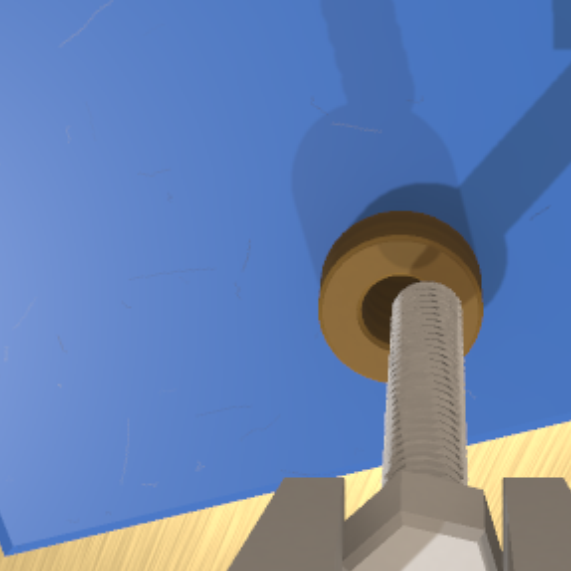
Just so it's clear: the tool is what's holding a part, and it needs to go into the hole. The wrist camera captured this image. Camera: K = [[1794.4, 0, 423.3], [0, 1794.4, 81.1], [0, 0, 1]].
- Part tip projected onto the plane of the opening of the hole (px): [426, 297]
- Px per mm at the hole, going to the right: 11.9
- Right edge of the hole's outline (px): [439, 313]
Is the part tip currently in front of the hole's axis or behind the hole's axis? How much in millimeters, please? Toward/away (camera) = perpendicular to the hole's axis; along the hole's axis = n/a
In front, 1.5 mm
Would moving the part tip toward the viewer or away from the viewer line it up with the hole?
Away
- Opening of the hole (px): [400, 312]
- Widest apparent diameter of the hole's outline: 78 px
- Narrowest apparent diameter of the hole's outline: 70 px
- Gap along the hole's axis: 2.8 mm
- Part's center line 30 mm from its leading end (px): [424, 511]
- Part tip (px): [427, 312]
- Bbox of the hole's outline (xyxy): [361, 277, 439, 347]
